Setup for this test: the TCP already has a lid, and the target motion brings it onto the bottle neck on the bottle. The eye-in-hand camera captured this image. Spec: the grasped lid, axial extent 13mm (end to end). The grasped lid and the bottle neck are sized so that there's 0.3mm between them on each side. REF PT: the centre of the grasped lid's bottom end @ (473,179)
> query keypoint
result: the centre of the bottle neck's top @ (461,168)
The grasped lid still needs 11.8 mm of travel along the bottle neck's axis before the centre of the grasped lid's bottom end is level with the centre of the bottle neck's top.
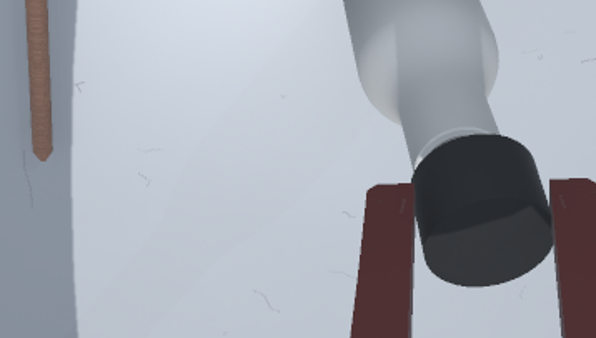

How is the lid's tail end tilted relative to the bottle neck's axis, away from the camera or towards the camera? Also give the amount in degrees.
11° away
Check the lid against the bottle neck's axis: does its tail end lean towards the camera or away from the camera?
Away
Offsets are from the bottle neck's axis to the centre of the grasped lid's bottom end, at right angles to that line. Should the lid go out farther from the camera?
Yes
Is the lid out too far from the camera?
No
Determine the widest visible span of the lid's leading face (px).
127
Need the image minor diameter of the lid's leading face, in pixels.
86
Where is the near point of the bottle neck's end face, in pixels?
(449,130)
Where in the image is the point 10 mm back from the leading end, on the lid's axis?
(485,227)
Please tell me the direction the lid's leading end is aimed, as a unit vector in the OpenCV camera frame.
[-0.17, -0.71, 0.68]
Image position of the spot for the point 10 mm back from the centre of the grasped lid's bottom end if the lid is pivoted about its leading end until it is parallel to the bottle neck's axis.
(485,217)
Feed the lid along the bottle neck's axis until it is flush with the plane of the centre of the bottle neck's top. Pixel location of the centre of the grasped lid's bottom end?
(459,137)
